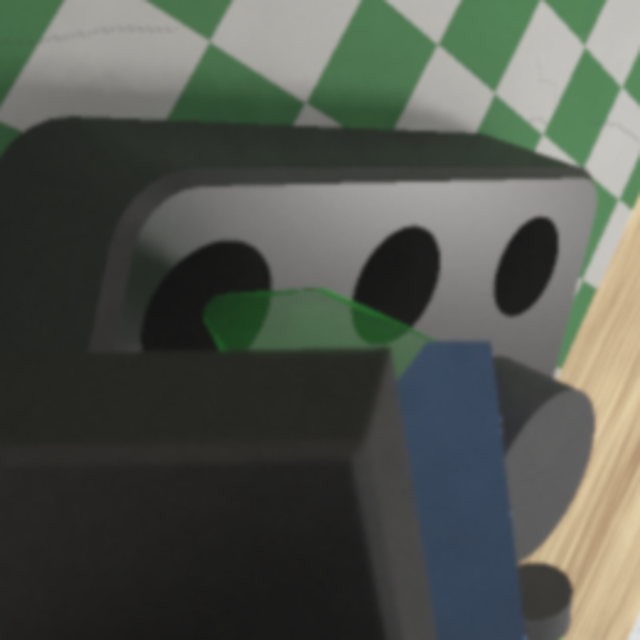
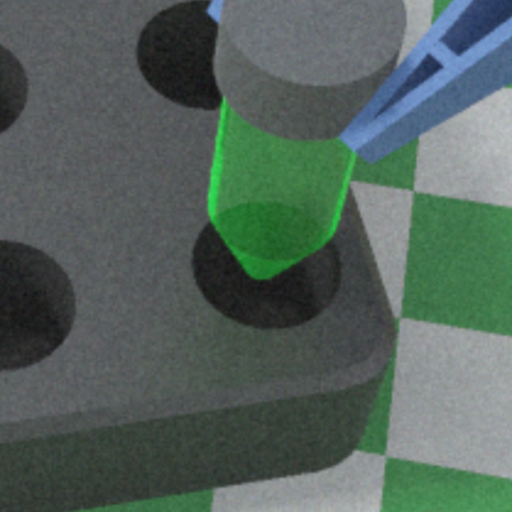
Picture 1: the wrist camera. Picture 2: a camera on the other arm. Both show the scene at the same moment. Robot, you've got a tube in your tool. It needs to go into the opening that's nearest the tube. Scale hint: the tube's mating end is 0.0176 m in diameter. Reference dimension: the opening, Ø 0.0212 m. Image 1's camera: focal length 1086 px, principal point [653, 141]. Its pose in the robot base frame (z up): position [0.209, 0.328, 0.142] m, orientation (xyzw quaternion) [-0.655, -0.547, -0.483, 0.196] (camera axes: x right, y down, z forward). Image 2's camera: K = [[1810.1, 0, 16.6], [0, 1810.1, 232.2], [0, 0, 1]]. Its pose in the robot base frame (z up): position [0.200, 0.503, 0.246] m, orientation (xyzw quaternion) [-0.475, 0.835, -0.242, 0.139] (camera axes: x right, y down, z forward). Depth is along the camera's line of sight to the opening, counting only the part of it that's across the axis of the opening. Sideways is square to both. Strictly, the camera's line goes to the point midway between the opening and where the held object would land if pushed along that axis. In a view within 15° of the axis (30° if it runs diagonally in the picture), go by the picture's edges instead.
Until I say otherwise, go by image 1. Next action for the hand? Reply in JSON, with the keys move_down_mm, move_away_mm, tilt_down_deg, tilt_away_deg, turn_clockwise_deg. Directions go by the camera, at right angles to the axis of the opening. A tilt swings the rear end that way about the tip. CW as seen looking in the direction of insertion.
{"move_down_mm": 0.7, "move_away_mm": -0.7, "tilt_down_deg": 0, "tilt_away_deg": 0, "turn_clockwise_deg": 0}
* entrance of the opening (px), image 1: [210, 312]
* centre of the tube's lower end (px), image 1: [217, 310]
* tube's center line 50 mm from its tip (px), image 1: [501, 455]
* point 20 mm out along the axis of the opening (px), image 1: [312, 365]
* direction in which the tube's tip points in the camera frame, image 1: [-0.85, -0.27, 0.45]
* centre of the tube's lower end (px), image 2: [260, 266]
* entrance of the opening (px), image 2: [266, 264]
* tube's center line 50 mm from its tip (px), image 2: [307, 45]
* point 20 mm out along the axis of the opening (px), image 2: [283, 185]
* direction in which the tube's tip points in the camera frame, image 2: [0.01, 0.53, 0.85]
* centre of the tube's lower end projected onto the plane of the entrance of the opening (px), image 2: [260, 267]
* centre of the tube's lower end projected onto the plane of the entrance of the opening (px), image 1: [216, 309]
